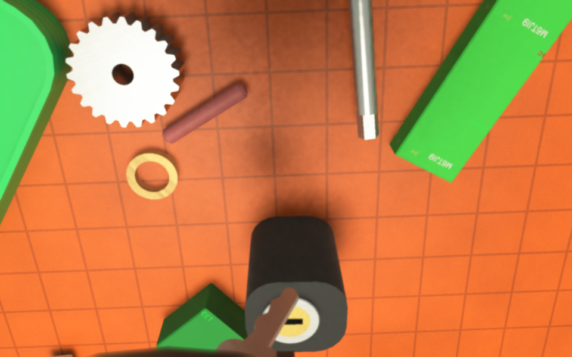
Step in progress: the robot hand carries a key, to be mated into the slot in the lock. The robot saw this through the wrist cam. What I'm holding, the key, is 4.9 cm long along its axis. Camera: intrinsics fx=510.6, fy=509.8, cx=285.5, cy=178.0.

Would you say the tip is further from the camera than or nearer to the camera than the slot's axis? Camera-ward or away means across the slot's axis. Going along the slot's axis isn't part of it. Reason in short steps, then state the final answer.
Tip at (289, 290), slot at (290, 321)
Gap along the axis ≈ 2.4 mm
Pushed straight in, it lands at (289, 286)
Its miss has a component of 35.5 px nearer to the camera
Scale that way ≈ 2.24 px/mm
Offset = 35.5 / 2.24 = 15.8 mm
Final answer: nearer

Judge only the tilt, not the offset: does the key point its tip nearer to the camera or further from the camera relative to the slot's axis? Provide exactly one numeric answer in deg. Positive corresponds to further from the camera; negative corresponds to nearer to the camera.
5

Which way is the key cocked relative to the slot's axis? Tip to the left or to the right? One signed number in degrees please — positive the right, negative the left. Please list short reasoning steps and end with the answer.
Tip at (289, 290)
30 mm back along its center line: (255, 344)
If it were straight, that would be at (292, 354)
The difference has a component of 36.6 px to the left
At about 3.41 px/mm, that's 36.6 / 3.41 = 10.7 mm
Its back end leans asin(10.7 / 30) = 21° that way, so its tip points to the right
Final answer: 21

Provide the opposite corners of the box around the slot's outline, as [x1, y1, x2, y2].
[278, 318, 303, 324]

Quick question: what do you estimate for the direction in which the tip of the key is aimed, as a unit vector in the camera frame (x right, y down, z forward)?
[0.34, -0.34, 0.87]

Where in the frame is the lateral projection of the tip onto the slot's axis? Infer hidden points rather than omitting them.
(290, 326)

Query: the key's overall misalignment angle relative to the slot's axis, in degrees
21°

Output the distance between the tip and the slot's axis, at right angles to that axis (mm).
15.8 mm
